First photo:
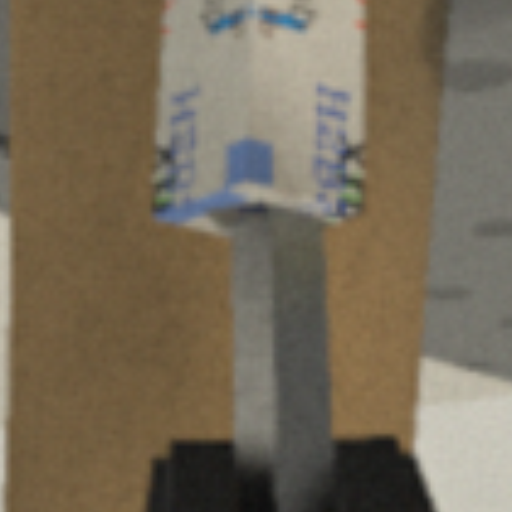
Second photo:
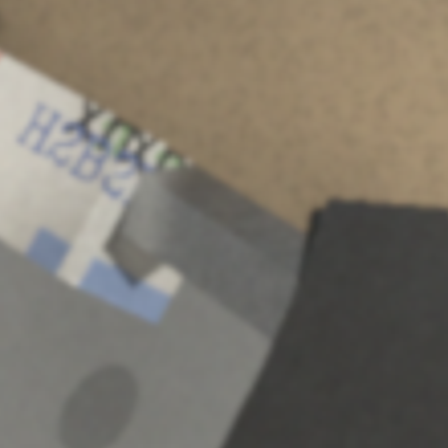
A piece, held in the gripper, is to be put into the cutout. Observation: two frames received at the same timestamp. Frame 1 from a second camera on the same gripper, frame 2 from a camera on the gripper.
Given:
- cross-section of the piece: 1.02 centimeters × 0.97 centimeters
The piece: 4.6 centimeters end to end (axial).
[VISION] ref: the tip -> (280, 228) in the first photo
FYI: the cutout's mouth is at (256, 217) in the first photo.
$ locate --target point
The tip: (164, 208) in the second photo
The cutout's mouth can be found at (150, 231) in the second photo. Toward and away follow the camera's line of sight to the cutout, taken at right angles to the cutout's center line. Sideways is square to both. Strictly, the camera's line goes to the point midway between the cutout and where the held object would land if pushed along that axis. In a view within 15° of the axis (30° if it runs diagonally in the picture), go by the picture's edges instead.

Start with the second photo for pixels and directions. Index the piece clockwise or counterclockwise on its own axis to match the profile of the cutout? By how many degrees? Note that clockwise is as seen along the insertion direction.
clockwise, 16°
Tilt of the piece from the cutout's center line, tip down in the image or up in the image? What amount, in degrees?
up, 3°
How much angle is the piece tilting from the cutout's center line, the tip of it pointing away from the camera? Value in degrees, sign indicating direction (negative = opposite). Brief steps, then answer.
If it were straight, the piece would be seen about 50° from end-on
It's seen about 41° from end-on
Its rear end leans 50 - 41 = 9° toward the camera, so its tip points away from the camera
Final answer: +9
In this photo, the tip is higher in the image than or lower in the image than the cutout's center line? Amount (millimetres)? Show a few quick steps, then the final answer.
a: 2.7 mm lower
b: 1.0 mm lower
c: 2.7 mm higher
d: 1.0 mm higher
Tip at (164, 208), cutout at (150, 231)
Gap along the axis ≈ 0.8 mm
Pushed straight in, it lands at (158, 204)
Its miss has a component of 27.2 px up in the image
Scale that way ≈ 10.03 px/mm
Offset = 27.2 / 10.03 = 2.7 mm
Final answer: c
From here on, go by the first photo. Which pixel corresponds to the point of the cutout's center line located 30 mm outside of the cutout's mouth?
(246, 482)
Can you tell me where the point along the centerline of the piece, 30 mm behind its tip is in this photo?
(287, 483)
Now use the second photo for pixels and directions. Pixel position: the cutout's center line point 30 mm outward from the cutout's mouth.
(373, 360)
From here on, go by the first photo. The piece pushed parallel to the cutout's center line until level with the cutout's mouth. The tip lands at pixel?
(281, 221)
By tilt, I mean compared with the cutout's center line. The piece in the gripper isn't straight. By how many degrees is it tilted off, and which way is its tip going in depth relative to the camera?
8°, tip away from the camera
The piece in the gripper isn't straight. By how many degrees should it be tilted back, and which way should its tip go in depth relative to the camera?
8°, tip toward the camera
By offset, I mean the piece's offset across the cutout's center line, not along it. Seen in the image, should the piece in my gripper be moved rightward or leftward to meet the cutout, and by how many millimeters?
Leftward, 2.7 mm
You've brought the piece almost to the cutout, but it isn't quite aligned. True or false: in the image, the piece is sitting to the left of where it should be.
False
